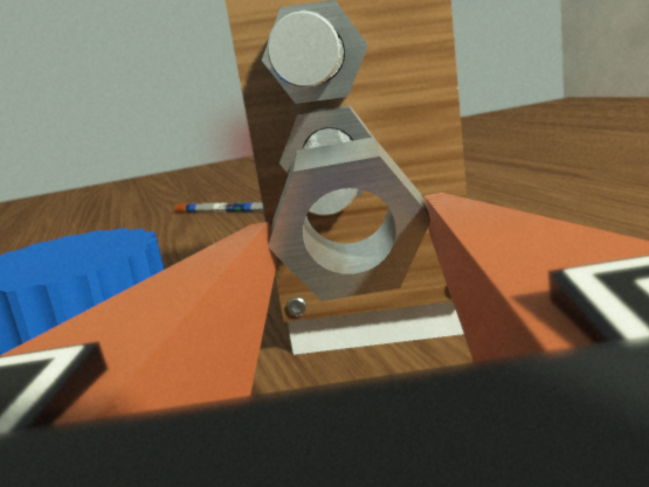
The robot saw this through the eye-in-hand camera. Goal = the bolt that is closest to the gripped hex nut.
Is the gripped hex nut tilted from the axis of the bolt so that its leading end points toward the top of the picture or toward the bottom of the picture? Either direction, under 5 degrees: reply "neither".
up
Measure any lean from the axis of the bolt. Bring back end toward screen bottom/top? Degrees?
Toward screen top, 7°
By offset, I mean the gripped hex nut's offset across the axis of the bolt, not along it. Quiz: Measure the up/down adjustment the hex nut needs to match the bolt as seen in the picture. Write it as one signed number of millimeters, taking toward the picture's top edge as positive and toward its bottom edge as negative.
+1 mm
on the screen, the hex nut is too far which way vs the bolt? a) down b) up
a
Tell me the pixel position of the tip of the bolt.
(323, 183)
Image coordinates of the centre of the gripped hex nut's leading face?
(346, 205)
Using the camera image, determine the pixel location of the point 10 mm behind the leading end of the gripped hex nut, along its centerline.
(348, 224)
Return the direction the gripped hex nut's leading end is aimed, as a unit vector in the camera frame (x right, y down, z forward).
[-0.04, -0.39, 0.92]
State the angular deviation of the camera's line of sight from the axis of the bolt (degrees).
12
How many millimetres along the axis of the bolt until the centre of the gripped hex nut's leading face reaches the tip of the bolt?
Hard to tell from nearly end-on: about 10 to 24 mm. A side view would settle it.
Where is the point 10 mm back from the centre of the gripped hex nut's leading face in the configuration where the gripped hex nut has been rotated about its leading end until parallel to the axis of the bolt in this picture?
(346, 218)
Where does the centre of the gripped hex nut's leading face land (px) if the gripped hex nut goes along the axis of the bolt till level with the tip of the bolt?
(347, 189)
